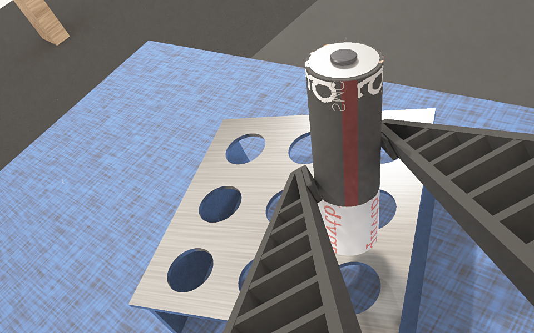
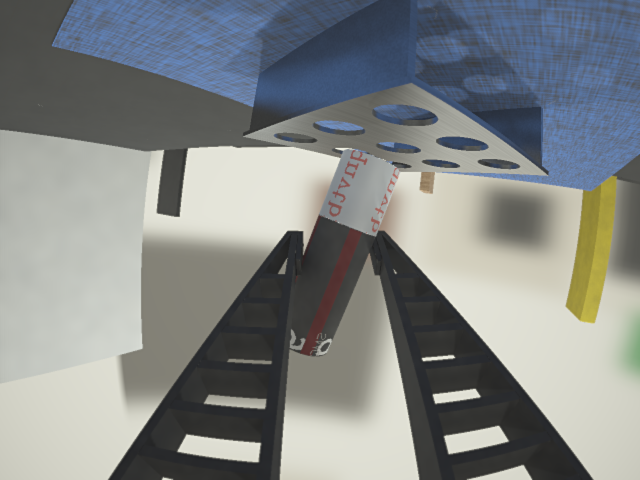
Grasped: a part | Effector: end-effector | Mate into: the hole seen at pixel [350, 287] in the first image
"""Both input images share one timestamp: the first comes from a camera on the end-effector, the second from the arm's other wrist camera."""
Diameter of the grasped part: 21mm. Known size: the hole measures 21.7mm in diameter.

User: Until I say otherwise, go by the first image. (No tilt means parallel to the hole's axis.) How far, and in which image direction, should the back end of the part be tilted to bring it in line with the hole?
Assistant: 14° to the left
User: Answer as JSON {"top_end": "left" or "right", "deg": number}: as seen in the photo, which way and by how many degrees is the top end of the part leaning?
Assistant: {"top_end": "right", "deg": 14}
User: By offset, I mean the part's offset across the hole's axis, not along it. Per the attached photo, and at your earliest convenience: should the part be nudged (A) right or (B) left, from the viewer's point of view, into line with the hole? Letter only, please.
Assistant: B
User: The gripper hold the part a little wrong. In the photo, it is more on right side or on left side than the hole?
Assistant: Right side
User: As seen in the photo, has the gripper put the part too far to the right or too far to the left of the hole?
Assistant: It has put it too far to the right.
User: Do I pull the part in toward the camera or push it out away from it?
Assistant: Pull it in toward the camera, 11.5 mm.
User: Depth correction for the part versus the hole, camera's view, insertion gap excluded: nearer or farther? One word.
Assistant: nearer
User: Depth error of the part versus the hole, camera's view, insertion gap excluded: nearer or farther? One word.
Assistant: farther
